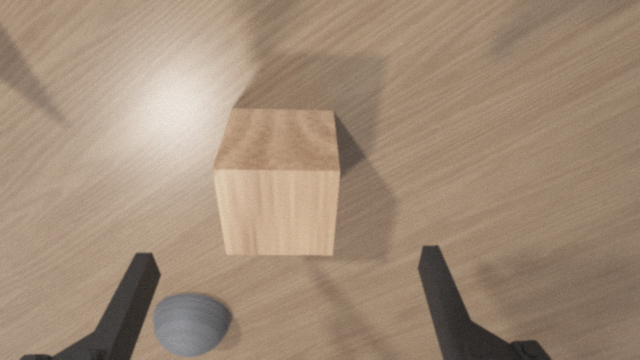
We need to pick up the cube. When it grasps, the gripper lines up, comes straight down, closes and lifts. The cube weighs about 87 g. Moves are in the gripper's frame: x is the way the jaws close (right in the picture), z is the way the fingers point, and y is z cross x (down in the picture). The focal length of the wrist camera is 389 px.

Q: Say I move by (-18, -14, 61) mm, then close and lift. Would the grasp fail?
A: No.

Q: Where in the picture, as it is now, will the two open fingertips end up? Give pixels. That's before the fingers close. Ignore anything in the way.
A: (149, 143) and (357, 138)

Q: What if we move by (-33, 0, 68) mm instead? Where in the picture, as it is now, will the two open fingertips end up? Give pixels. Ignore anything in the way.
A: (132, 159) and (325, 155)

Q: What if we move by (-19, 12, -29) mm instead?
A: (82, 357) and (378, 349)

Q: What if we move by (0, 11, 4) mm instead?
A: (167, 273) and (413, 267)

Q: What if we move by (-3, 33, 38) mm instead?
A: (191, 246) and (387, 242)
